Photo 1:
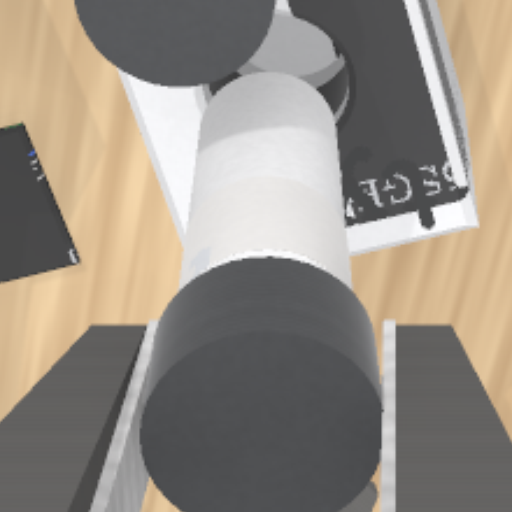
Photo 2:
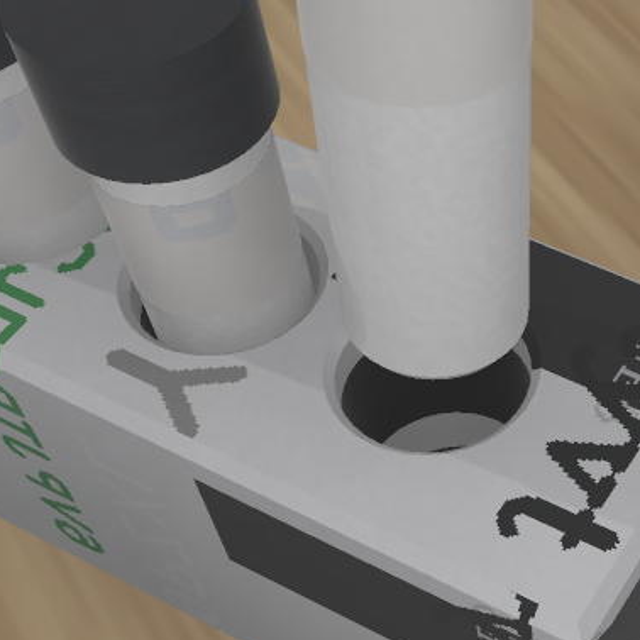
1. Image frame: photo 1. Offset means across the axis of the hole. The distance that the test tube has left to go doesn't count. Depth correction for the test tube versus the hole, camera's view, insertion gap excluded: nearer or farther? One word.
nearer

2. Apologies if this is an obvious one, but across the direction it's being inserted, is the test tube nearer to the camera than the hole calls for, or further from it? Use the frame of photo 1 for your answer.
further

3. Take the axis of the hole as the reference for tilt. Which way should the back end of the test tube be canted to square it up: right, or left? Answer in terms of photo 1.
It should be canted left.

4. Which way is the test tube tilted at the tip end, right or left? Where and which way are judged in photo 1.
Left
